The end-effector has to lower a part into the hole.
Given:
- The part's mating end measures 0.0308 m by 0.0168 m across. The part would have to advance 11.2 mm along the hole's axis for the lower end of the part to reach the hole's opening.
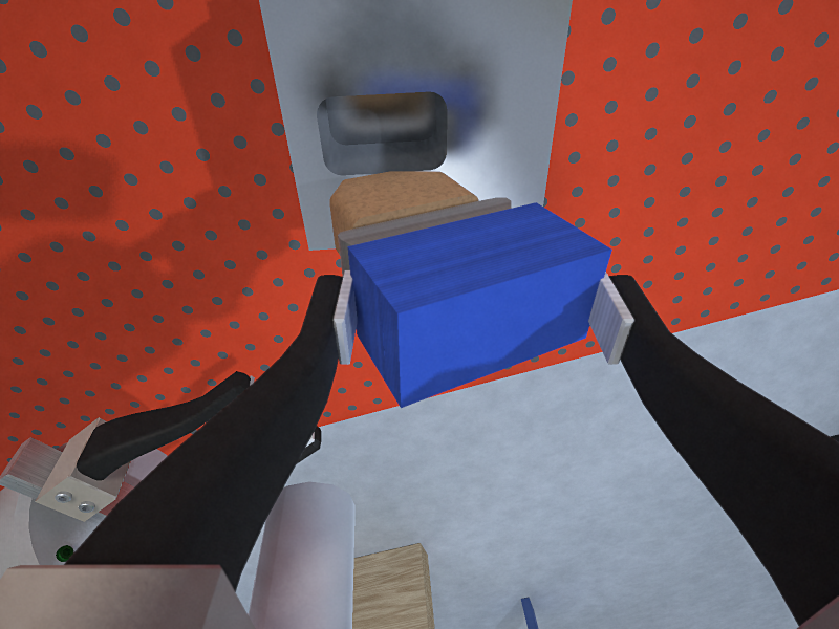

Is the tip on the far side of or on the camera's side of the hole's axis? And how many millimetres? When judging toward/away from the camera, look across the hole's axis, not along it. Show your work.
Tip at (369, 190), hole at (384, 135)
Gap along the axis ≈ 11.2 mm
Pushed straight in, it lands at (369, 175)
Its miss has a component of 39.5 px away from the camera
Scale that way ≈ 3.53 px/mm
Offset = 39.5 / 3.53 = 11.2 mm
=> far side, 11.2 mm
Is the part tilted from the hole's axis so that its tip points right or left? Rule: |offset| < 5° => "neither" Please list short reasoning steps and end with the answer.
Tip at (369, 190)
50 mm back along its center line: (463, 283)
If it were straight, that would be at (368, 296)
The difference has a component of 95.9 px right
At about 5.2 px/mm, that's 95.9 / 5.2 = 18.4 mm
Its tail end leans asin(18.4 / 50) = 22° that way, so its tip points left
=> left
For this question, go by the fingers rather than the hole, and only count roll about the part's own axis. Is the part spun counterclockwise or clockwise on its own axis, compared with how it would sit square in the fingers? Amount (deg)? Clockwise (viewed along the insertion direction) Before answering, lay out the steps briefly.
Across its tip, its midline runs from (341, 195) to (395, 185)
Square in the fingers, that would run from (342, 195) to (395, 185)
So it's rolled about 0°
=> 0°
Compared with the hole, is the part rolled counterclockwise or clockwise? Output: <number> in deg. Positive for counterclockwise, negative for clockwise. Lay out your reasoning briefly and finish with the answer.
Across its tip, its midline runs from (341, 195) to (395, 185)
Matched to the hole, that would run from (342, 196) to (394, 184)
So it's rolled about 2° clockwise
=> -2
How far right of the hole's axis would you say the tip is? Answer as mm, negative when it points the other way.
-4.6
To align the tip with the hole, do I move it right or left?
right
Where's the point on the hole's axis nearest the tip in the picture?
(385, 148)
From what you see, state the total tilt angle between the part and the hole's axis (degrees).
22°
